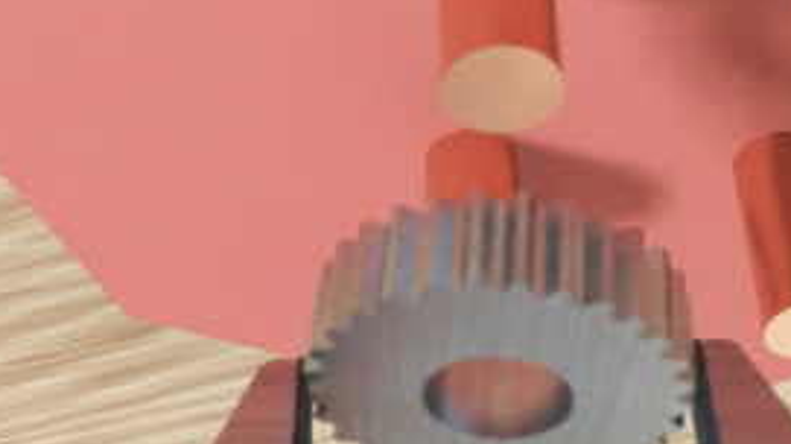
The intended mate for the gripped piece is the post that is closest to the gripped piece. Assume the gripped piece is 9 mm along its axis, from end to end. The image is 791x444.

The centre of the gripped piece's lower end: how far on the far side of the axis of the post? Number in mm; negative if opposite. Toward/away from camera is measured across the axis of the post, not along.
-0.1

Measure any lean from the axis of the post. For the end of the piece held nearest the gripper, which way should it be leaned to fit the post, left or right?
right

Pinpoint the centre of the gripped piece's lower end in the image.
(503,311)

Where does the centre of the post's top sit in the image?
(502,90)

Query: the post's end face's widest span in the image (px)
125

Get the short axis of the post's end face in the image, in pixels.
87

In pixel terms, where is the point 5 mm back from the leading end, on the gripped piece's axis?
(500,357)

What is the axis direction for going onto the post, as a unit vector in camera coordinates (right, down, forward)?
[0.00, -0.72, 0.69]

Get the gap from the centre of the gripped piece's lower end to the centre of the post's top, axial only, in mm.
27.4

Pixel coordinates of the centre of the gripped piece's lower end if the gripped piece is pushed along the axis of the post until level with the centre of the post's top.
(490,90)

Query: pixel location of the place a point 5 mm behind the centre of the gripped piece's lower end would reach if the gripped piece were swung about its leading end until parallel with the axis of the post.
(506,357)
